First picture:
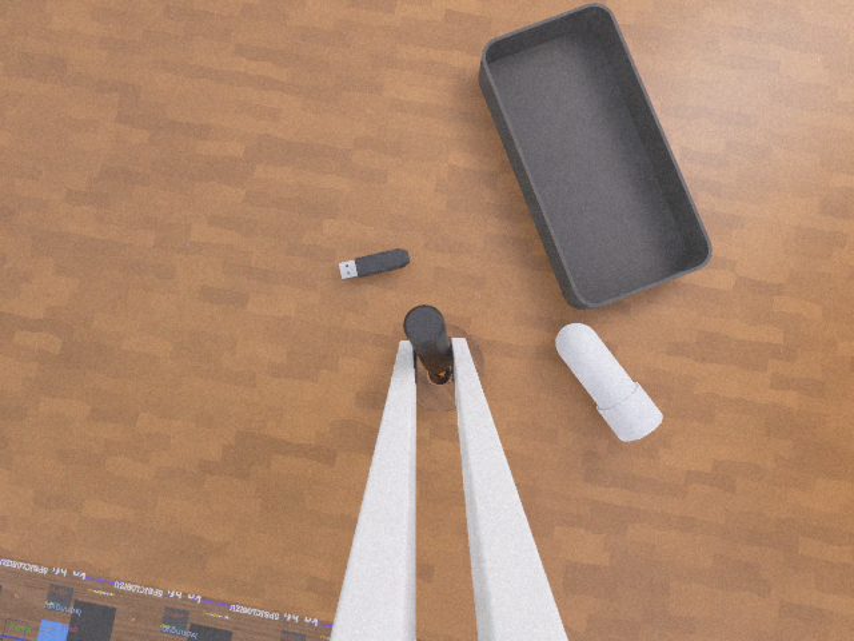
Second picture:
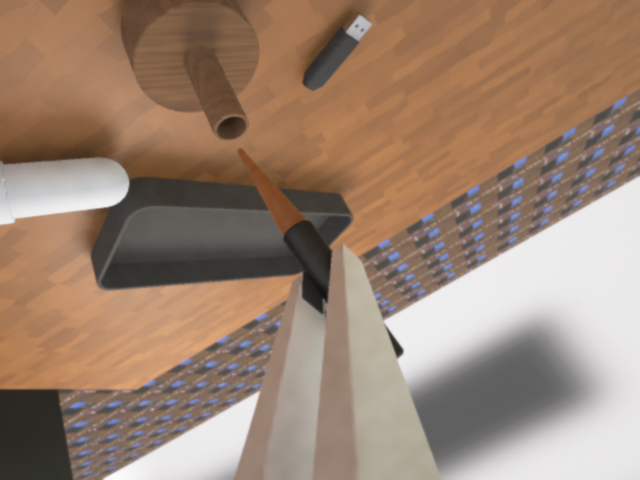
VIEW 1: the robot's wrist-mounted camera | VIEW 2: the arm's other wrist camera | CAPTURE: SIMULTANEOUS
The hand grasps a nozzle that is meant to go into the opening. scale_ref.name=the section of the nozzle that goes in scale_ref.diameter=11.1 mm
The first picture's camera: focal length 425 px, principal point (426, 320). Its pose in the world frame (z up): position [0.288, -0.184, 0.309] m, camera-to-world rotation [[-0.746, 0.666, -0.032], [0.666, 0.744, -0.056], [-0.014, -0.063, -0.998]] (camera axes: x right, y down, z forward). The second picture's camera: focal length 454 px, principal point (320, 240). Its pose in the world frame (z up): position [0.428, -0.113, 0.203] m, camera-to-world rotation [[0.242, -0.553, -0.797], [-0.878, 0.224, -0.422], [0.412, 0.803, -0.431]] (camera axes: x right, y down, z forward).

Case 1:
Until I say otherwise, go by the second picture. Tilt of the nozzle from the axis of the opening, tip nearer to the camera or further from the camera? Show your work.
If it were straight, the nozzle would be seen about 50° from end-on
It's seen about 60° from end-on
Its tail end leans 60 - 50 = 10° further from the camera, so its tip points nearer to the camera
=> nearer
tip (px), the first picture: (442, 374)
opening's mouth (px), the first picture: (439, 373)
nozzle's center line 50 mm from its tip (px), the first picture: (435, 356)
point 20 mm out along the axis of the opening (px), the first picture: (440, 375)
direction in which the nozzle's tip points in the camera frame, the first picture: [0.09, 0.27, 0.96]
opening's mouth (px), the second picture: (231, 128)
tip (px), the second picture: (239, 149)
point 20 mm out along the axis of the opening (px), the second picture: (248, 163)
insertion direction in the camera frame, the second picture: [-0.41, -0.80, 0.43]
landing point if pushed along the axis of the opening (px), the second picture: (230, 130)
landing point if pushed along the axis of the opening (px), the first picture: (441, 372)
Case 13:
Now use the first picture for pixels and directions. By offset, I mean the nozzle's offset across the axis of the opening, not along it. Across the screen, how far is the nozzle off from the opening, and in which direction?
1.1 mm to the right
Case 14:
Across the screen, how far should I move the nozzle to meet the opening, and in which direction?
1.1 mm to the left
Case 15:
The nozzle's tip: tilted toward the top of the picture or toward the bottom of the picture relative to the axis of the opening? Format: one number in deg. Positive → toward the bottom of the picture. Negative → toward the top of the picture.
12
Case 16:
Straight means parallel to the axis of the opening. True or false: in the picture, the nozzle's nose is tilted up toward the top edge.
False
